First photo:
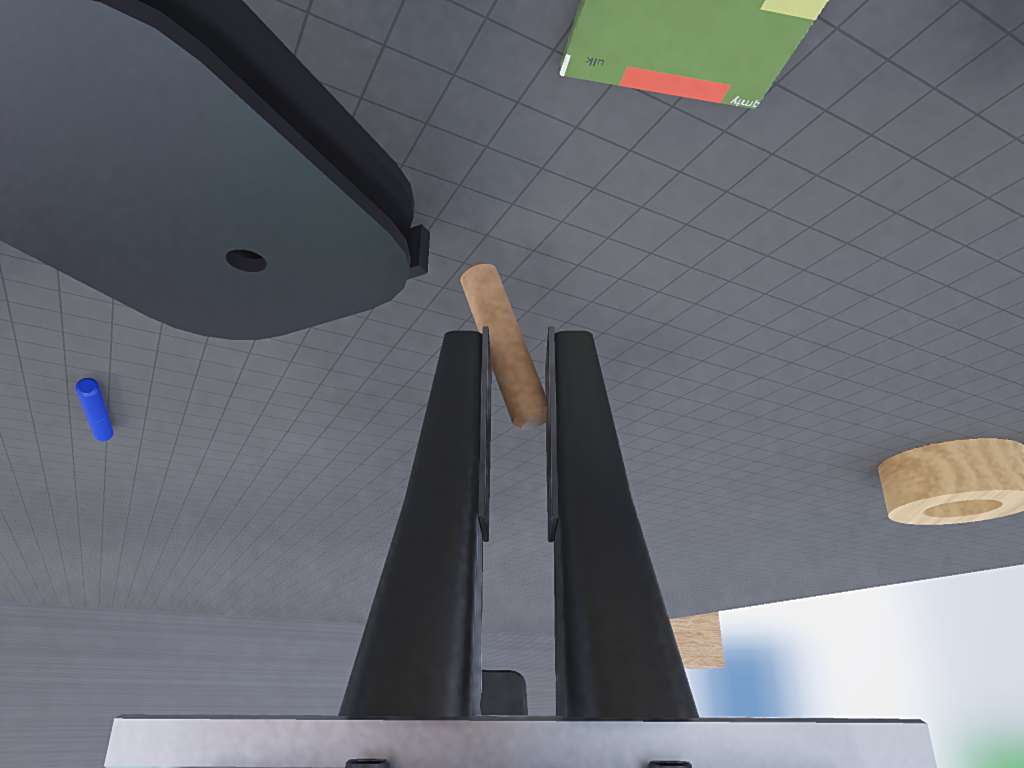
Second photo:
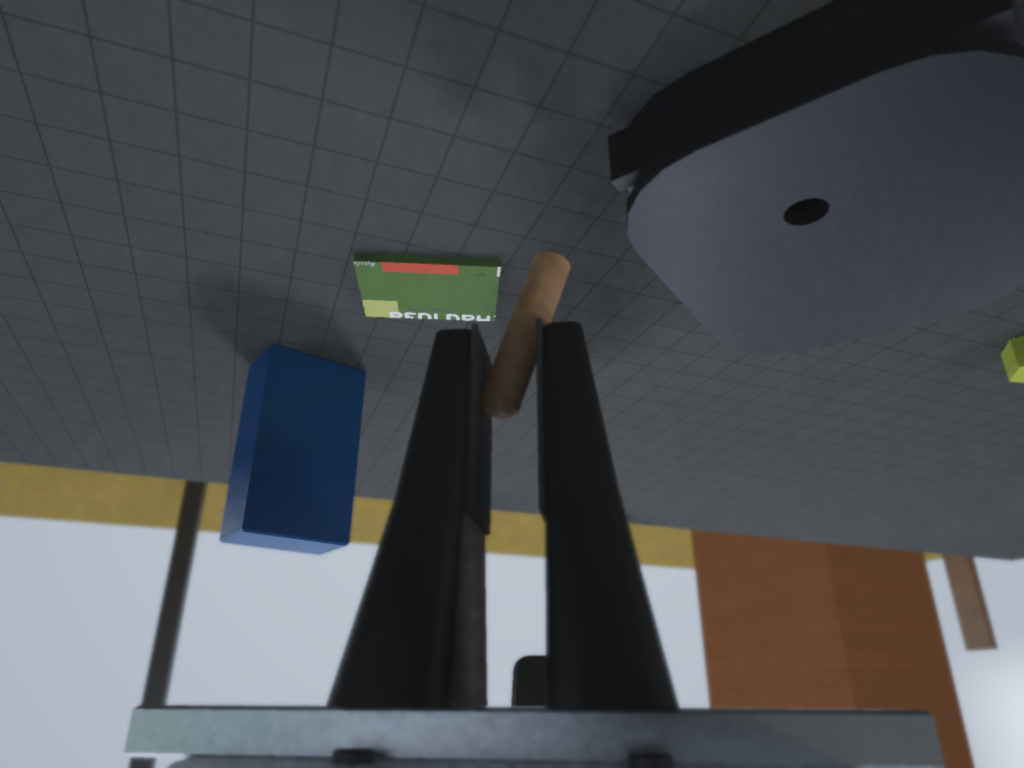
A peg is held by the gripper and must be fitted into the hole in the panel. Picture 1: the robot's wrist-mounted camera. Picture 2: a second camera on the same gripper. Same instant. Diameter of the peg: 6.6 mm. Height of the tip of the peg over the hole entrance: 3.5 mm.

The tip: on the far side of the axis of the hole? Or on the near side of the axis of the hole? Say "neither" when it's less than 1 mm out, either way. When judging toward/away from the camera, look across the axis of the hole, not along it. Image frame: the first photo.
near side
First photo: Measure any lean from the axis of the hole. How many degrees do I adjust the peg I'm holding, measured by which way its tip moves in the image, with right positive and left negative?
18.4°
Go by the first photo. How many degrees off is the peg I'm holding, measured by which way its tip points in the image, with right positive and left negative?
-18.4°
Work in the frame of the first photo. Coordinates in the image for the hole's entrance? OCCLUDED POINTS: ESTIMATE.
(246, 261)
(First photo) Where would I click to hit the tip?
(476, 270)
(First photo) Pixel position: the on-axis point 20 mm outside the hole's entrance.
(227, 360)
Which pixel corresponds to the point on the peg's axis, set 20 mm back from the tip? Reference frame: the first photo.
(513, 368)
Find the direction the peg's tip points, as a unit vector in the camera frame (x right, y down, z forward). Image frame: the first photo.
[-0.32, -0.86, 0.39]
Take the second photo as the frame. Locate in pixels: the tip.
(554, 257)
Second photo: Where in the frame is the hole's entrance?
(806, 212)
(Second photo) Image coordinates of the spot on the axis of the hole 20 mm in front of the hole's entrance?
(829, 318)
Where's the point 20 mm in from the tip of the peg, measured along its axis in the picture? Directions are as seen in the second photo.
(516, 357)
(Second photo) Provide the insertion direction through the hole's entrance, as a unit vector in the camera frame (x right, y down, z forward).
[0.01, -0.91, 0.41]
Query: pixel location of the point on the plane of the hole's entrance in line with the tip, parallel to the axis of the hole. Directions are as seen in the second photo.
(553, 240)
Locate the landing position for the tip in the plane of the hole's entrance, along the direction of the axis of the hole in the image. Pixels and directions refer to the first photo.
(477, 253)
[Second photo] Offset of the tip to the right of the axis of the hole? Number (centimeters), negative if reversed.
-4.14
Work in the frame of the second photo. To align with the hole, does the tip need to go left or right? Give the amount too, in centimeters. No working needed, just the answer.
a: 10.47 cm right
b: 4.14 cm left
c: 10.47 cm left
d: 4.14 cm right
d
